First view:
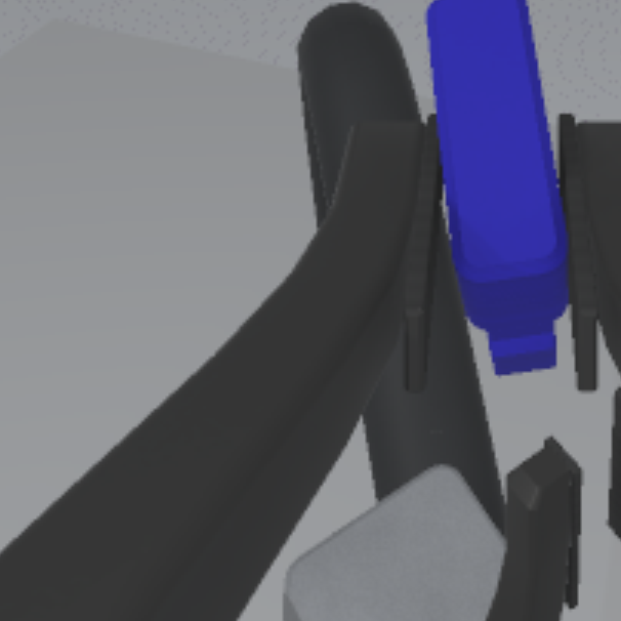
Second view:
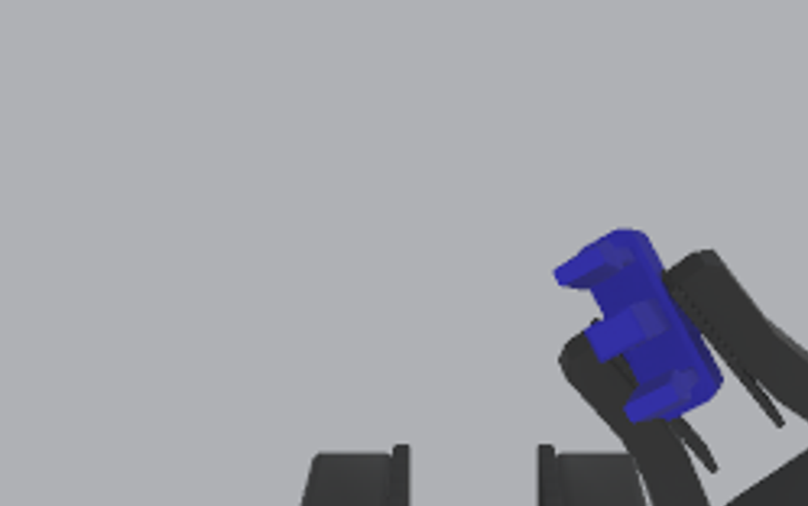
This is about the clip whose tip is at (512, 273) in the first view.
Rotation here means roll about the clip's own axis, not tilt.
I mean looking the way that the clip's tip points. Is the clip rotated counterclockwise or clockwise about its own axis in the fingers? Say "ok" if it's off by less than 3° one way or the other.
Counterclockwise

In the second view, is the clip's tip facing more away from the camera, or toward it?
Toward

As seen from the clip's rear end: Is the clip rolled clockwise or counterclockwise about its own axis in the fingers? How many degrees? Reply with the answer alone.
Counterclockwise, 8°

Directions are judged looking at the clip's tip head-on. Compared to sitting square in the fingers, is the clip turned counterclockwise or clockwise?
Clockwise

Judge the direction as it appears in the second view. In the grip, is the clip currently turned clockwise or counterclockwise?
Clockwise
